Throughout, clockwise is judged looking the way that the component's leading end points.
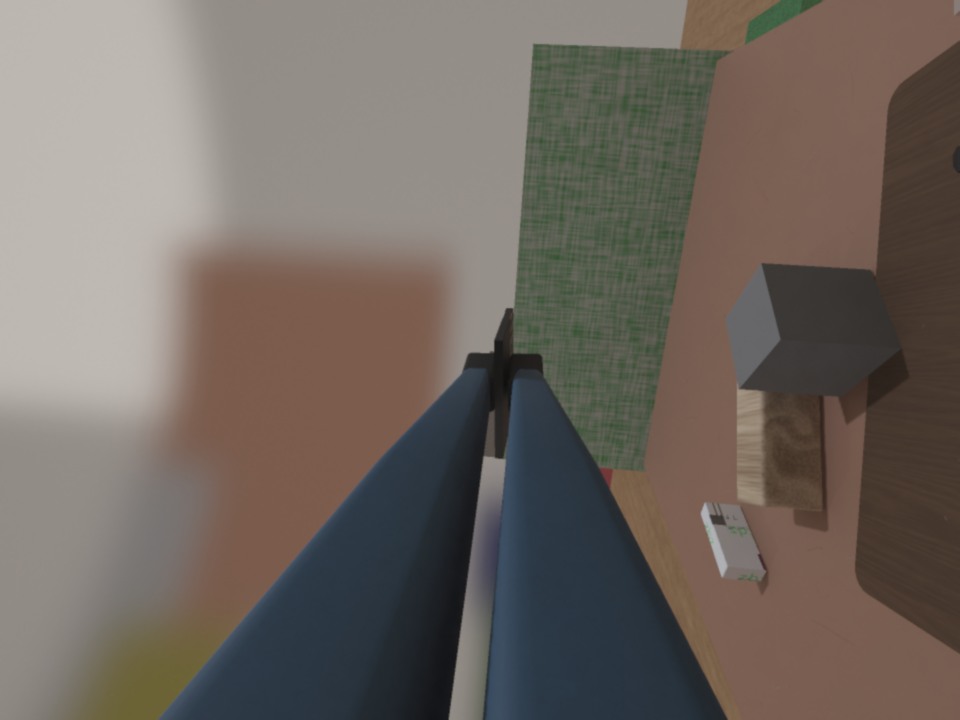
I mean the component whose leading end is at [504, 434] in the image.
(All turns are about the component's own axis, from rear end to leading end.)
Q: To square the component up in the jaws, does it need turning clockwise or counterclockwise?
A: counterclockwise
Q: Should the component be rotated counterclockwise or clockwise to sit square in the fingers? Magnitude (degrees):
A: counterclockwise, 4 degrees
